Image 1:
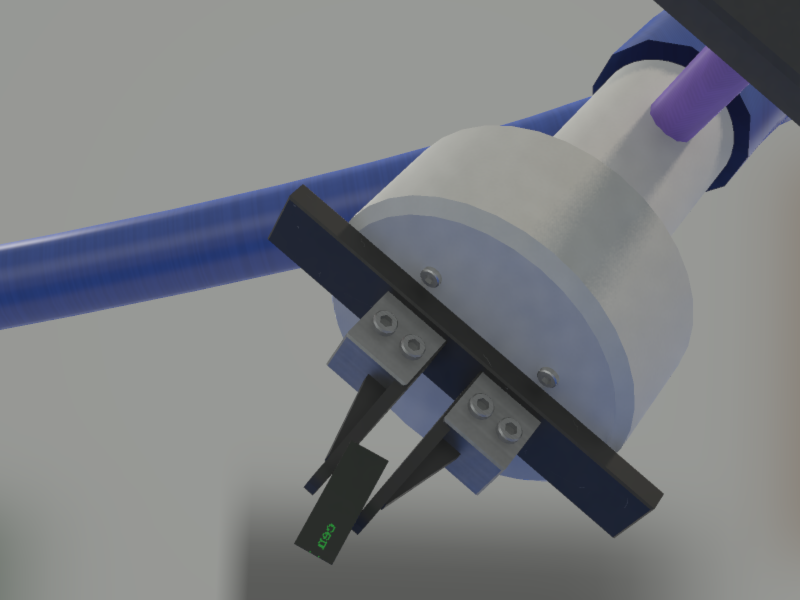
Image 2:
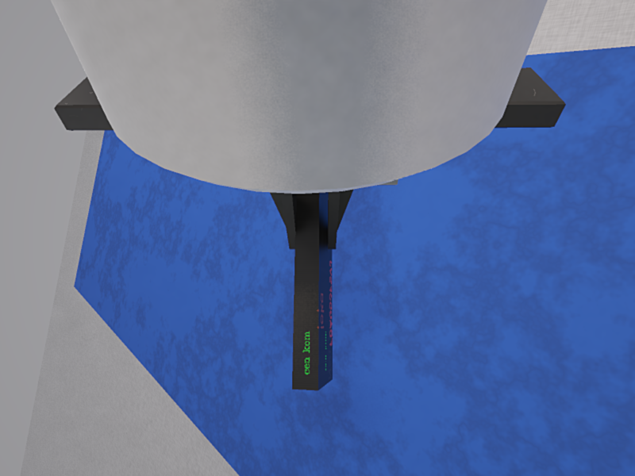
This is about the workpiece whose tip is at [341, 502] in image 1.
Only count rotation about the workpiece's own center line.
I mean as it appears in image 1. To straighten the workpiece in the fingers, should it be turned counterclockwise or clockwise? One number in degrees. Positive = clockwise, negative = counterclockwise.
+12
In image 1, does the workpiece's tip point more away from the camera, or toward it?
toward
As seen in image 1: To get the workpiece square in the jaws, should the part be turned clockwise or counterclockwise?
clockwise
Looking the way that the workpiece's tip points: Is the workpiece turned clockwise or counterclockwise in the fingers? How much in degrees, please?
12 degrees clockwise
